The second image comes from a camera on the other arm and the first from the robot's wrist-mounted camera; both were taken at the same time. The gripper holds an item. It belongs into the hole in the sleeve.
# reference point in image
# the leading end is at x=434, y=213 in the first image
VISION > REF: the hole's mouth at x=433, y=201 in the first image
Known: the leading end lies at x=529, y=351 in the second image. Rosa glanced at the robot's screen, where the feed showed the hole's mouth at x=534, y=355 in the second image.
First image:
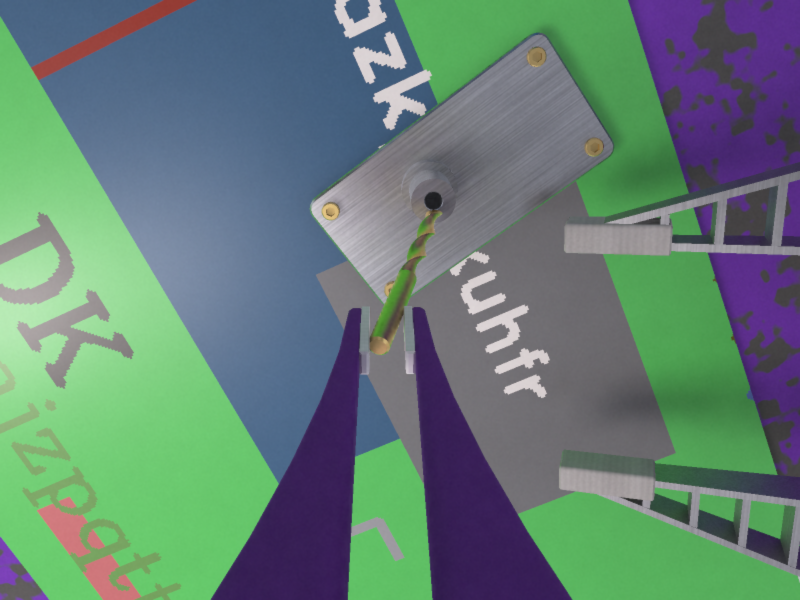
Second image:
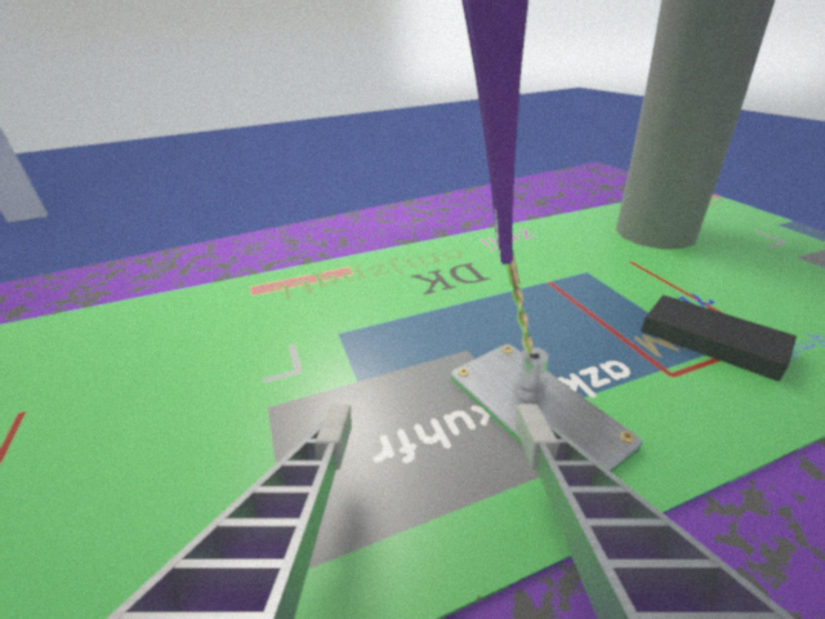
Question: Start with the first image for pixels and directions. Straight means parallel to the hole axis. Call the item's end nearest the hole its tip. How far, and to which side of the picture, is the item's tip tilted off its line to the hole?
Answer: 14° to the right
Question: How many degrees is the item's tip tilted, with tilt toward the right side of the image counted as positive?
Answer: 14°
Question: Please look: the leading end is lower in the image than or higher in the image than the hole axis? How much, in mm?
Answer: Lower, 2.8 mm
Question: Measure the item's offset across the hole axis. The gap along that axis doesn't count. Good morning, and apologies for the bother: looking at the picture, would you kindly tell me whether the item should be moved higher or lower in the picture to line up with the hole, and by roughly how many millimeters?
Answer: Higher, by 2.8 mm
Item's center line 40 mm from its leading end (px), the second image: x=511, y=267
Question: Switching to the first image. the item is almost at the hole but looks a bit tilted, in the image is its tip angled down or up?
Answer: its tip is angled up.
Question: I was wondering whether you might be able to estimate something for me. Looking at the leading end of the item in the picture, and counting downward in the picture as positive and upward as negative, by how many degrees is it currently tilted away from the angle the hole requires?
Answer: -14°
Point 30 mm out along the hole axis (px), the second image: x=543, y=299
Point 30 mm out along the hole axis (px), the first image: x=442, y=227
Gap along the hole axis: 2.2 mm
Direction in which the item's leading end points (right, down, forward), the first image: [0.23, -0.55, 0.81]
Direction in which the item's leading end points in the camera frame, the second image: [0.27, 0.91, 0.31]
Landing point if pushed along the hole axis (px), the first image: x=433, y=211
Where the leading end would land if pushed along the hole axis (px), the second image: x=528, y=355
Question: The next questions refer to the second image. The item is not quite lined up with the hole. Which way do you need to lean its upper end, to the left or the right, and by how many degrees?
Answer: To the right, 18°
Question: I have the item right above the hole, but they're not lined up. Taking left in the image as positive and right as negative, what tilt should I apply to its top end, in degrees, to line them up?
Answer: -18°
